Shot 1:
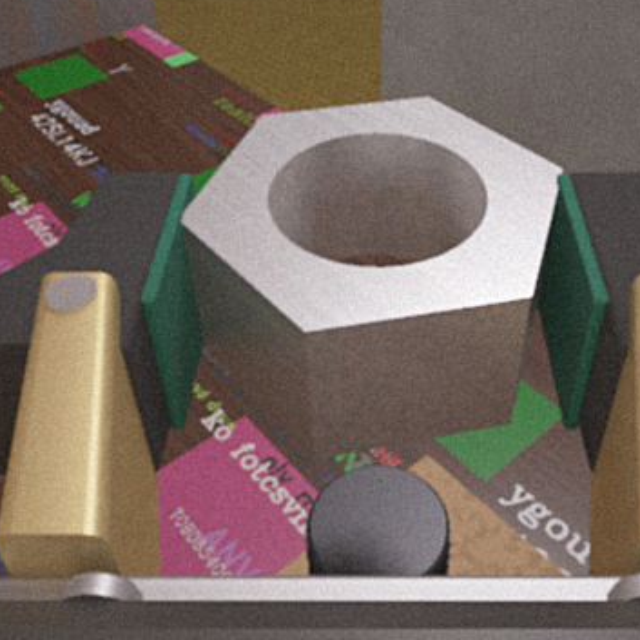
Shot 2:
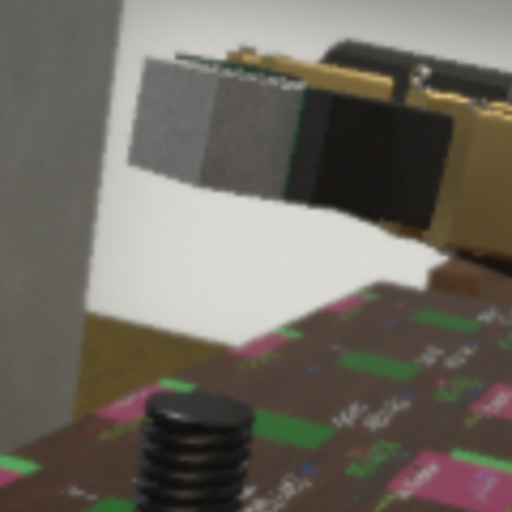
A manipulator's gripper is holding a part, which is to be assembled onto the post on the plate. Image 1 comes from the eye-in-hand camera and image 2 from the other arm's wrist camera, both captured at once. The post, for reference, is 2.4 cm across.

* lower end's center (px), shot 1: [377, 319]
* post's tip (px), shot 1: [378, 522]
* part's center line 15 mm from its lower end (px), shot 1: [377, 229]
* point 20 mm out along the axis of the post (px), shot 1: [378, 442]
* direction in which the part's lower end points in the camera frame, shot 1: [0.00, 0.79, 0.61]
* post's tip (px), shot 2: [201, 404]
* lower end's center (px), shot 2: [236, 184]
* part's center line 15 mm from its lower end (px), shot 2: [252, 106]
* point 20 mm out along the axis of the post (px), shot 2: [216, 309]
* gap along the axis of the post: 44.9 mm
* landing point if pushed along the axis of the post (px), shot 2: [203, 404]
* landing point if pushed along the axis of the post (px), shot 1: [378, 524]
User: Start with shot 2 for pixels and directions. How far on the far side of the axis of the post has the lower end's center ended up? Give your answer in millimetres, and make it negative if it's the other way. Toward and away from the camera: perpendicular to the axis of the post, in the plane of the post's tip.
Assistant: 0.2
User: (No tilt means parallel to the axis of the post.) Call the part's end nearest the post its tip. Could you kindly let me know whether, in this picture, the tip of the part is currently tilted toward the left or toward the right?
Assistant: The tip is tilted toward the left.
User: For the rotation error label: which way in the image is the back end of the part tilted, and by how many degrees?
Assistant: Right, 2°
